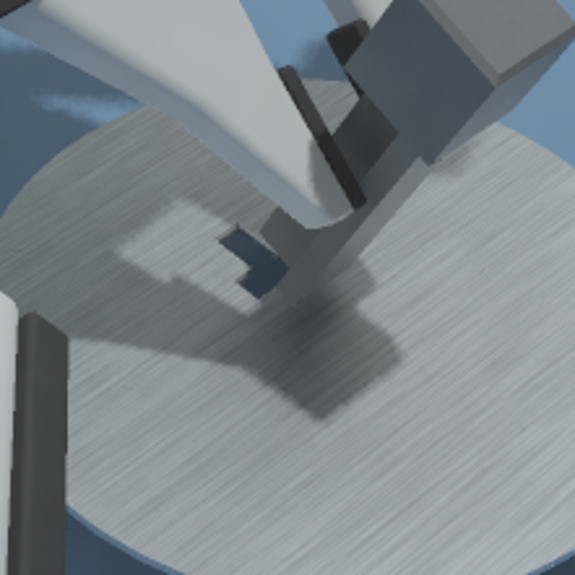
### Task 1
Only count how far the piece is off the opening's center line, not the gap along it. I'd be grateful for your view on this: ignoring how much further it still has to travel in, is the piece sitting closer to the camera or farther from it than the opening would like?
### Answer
closer
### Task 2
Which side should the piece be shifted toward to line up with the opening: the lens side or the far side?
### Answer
the far side
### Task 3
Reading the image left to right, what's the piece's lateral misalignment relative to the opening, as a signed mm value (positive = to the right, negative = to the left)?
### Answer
+5 mm
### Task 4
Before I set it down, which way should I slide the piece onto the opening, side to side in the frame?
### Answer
Left
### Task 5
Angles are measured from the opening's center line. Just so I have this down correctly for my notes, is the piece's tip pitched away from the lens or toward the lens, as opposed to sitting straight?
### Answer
Away
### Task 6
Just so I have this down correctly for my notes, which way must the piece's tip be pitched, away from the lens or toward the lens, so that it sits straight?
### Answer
Toward
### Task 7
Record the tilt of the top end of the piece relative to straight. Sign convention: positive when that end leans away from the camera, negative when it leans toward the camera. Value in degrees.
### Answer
-14°
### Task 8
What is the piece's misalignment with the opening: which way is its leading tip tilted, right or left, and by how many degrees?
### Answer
Left, 18 degrees
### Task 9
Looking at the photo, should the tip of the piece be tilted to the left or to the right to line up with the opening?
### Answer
To the right.
